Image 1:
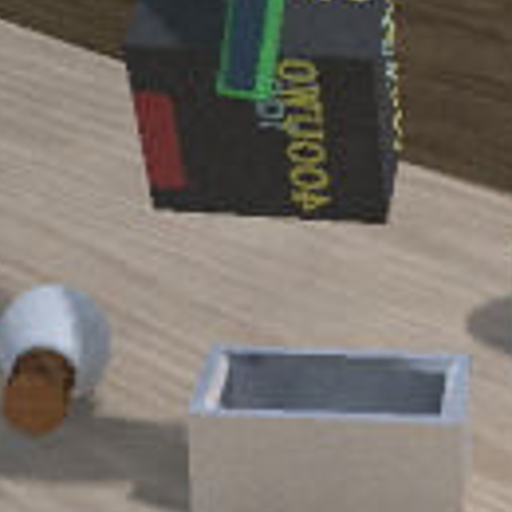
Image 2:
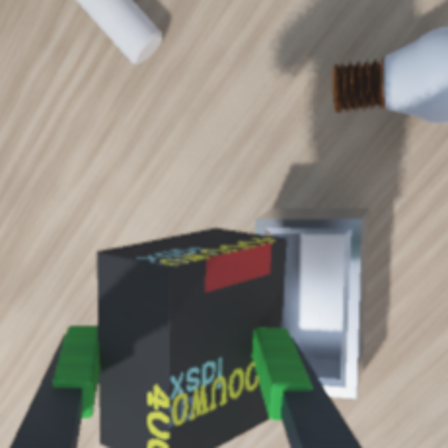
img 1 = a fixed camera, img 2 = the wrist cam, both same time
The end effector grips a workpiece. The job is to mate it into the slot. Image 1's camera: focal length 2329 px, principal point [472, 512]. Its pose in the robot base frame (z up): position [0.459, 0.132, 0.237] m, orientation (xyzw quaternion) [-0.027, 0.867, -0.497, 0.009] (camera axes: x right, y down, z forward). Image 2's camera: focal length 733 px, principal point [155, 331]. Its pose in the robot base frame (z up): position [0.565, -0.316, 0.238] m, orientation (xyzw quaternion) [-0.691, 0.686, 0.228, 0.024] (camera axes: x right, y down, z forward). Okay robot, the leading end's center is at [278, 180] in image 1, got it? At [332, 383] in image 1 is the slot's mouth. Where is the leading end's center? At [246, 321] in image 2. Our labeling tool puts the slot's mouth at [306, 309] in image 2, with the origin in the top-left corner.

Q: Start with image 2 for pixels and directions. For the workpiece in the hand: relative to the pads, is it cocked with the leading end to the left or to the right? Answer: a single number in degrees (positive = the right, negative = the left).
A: 42.7

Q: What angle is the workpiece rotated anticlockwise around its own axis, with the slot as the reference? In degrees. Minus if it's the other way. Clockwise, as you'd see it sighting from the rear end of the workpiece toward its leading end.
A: -3.6

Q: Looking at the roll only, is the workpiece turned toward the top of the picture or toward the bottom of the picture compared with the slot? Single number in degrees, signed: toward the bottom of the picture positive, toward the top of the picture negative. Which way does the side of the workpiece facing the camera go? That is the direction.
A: 3.6

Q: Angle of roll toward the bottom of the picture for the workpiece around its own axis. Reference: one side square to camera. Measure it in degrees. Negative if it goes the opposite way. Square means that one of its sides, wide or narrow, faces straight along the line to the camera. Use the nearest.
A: 28.3

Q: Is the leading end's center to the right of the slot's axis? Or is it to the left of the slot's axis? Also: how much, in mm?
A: 7 mm left

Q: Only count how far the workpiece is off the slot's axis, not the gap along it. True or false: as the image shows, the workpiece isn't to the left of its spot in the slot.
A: False

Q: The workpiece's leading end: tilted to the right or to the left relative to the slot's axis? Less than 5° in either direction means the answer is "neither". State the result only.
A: right

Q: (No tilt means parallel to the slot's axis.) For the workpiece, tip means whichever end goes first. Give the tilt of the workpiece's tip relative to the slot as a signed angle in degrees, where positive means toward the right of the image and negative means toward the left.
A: +22.0°

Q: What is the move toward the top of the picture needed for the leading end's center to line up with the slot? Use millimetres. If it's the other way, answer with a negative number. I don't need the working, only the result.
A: -8

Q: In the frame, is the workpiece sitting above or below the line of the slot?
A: Above
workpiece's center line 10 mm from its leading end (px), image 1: [273, 141]
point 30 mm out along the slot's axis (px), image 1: [329, 245]
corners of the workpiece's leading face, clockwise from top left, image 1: [174, 136], [401, 149], [387, 226], [153, 211]
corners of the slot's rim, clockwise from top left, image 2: [271, 234], [343, 235], [339, 381], [271, 376]
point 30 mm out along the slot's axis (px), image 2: [287, 338]
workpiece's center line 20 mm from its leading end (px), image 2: [194, 340]
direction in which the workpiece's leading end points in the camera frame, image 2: [0.67, -0.22, 0.70]
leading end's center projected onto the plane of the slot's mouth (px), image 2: [283, 280]
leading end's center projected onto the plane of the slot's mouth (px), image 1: [286, 397]

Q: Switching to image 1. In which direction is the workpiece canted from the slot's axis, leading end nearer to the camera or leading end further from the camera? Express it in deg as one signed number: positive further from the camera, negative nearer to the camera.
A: 21.7

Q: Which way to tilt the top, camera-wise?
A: Away from the camera.
